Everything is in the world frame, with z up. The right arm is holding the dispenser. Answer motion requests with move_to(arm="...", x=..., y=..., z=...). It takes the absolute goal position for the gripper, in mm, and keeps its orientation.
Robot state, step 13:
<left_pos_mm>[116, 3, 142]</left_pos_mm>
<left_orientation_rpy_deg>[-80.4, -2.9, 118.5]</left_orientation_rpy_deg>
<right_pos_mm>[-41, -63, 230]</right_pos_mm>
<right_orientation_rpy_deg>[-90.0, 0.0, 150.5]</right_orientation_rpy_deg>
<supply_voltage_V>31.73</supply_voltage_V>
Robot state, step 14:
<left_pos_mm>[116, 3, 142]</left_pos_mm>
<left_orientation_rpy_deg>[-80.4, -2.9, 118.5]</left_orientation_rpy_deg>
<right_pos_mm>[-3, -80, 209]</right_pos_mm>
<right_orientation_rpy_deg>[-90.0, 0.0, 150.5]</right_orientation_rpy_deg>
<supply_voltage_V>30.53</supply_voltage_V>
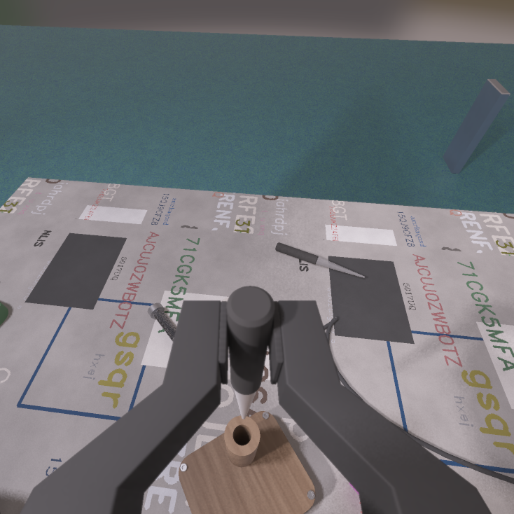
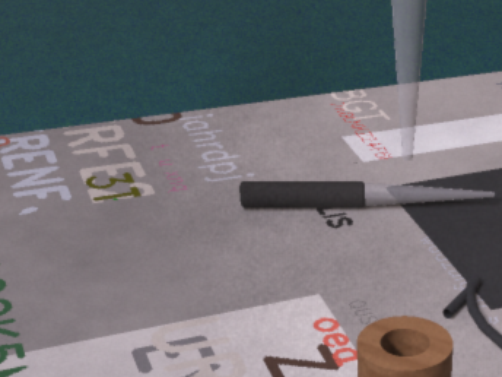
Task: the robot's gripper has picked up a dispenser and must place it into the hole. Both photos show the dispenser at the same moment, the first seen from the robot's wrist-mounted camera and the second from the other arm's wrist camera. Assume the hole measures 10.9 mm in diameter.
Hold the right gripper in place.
move_to(arm="right", x=-3, y=-80, z=209)
